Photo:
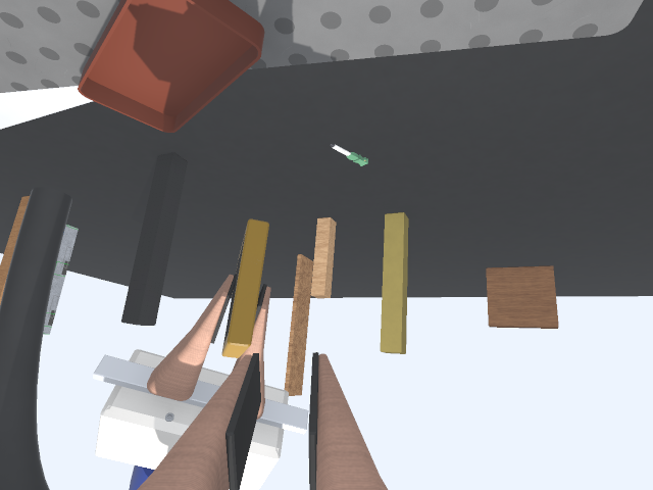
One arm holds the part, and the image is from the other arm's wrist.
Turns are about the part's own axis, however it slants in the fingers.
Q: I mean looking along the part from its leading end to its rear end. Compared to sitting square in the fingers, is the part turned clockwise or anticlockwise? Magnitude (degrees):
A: Anticlockwise, 9.1°

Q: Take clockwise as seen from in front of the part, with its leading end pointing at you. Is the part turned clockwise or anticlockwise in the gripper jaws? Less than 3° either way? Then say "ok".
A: Anticlockwise
